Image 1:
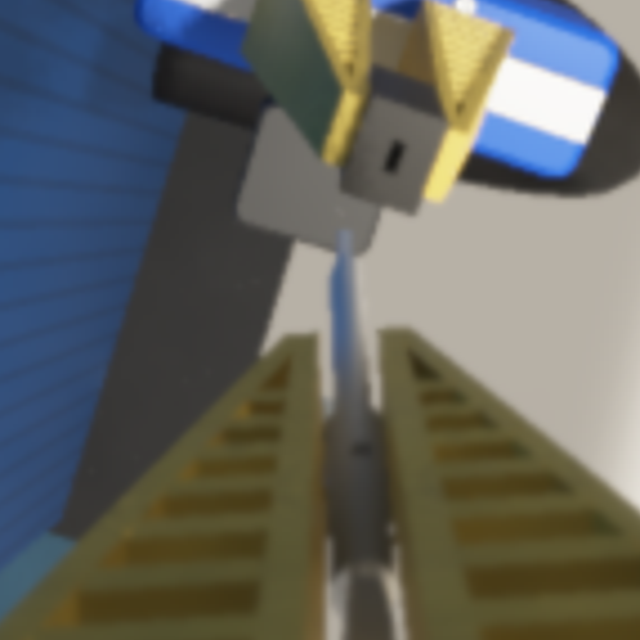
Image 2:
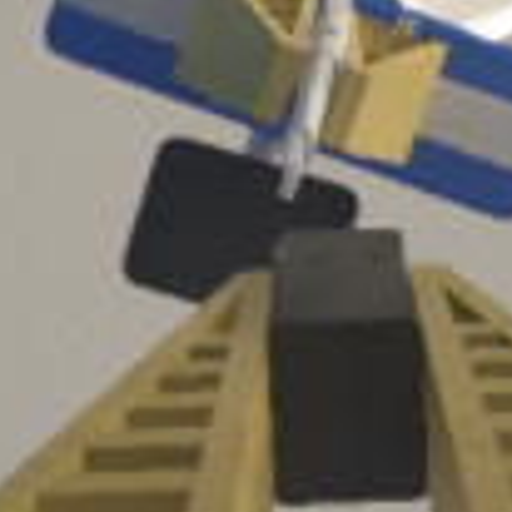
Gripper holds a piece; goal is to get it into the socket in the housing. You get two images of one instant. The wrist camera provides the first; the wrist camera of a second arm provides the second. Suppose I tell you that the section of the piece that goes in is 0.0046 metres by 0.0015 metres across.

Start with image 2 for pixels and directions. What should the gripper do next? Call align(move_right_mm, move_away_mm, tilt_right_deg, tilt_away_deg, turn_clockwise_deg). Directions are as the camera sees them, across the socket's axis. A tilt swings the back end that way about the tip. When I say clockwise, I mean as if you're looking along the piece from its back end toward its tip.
align(6.4, 6.1, -5, 11, 14)
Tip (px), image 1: [343, 243]
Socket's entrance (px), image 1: [394, 157]
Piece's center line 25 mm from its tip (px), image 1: [349, 355]
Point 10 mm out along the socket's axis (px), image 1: [396, 175]
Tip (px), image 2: [289, 181]
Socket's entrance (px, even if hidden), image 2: [343, 305]
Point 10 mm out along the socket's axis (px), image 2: [341, 276]
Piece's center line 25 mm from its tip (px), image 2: [309, 108]
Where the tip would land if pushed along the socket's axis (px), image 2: [282, 246]
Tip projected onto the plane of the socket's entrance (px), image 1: [343, 183]
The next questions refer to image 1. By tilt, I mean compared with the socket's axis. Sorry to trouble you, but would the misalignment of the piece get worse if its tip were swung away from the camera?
No
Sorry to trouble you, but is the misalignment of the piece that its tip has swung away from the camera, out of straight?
No
